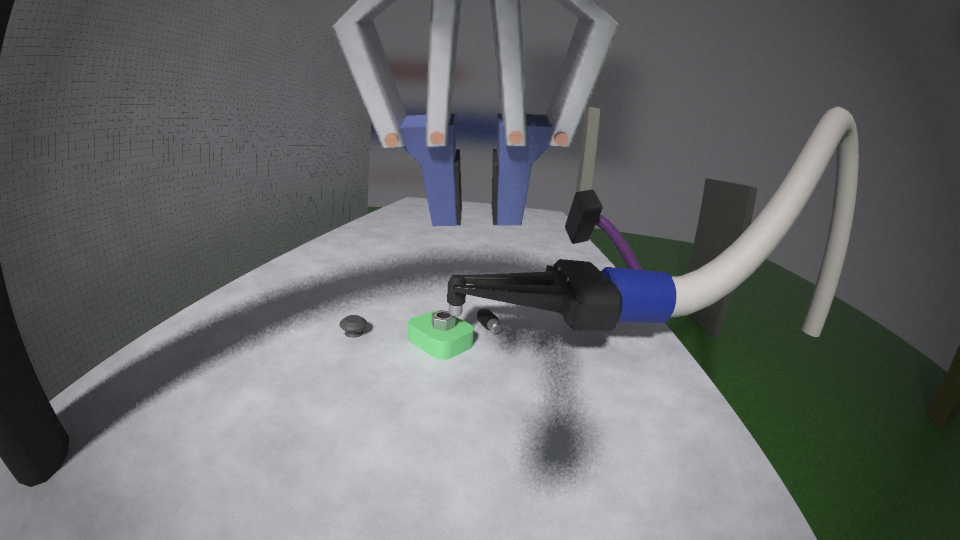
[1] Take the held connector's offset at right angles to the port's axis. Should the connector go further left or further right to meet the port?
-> left

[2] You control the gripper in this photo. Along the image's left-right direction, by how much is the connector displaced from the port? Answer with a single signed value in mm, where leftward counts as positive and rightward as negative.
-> -11.3 mm
